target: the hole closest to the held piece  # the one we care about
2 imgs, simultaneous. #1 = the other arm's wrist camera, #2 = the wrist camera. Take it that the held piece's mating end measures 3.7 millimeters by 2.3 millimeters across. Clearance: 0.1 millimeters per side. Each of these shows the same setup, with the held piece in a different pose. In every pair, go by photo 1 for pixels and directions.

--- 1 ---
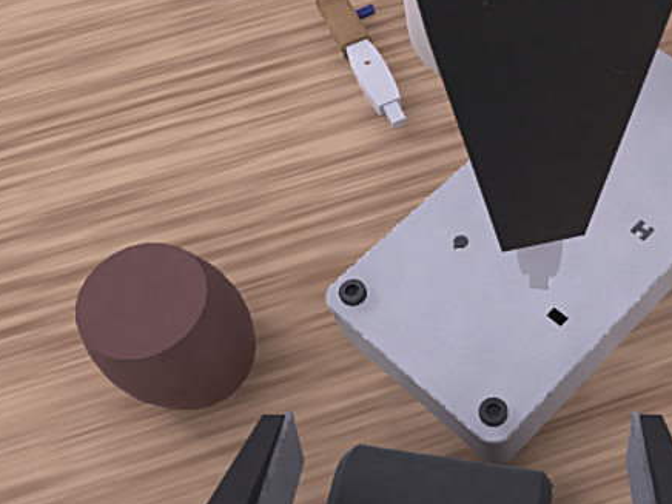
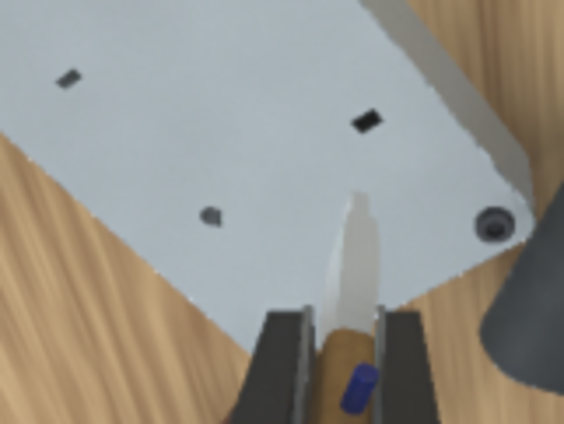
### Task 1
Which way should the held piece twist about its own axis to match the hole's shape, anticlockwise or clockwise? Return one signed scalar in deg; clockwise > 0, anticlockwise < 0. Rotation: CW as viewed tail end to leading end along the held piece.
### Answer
36
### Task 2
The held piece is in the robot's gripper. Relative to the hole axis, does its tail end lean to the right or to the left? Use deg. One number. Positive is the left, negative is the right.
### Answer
-1
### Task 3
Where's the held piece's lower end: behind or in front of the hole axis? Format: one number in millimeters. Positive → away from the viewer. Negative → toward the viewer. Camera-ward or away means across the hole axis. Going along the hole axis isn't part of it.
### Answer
0.1
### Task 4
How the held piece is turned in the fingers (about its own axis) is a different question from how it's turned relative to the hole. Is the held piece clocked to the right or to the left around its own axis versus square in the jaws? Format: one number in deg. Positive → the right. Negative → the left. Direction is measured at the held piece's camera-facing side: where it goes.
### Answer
-19
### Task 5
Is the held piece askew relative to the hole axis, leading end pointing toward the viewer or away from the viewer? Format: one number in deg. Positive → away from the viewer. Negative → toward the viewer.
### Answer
-1

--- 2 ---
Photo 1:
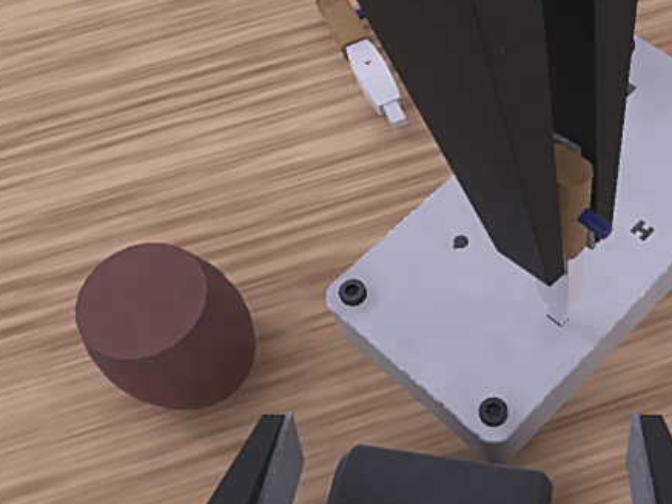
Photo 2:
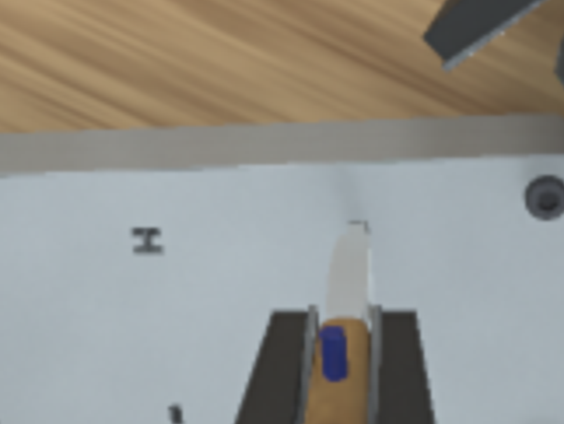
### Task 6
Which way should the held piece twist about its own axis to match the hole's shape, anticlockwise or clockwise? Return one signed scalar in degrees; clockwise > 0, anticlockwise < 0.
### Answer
0
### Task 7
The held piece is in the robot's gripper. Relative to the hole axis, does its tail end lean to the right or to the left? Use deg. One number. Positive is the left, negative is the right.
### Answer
0
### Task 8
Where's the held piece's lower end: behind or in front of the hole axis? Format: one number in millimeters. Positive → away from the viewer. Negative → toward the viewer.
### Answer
0.0
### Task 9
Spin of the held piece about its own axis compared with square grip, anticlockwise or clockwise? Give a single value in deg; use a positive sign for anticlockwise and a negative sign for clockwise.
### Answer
2
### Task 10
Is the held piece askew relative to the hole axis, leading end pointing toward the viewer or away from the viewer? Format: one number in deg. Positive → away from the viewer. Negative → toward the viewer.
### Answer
0
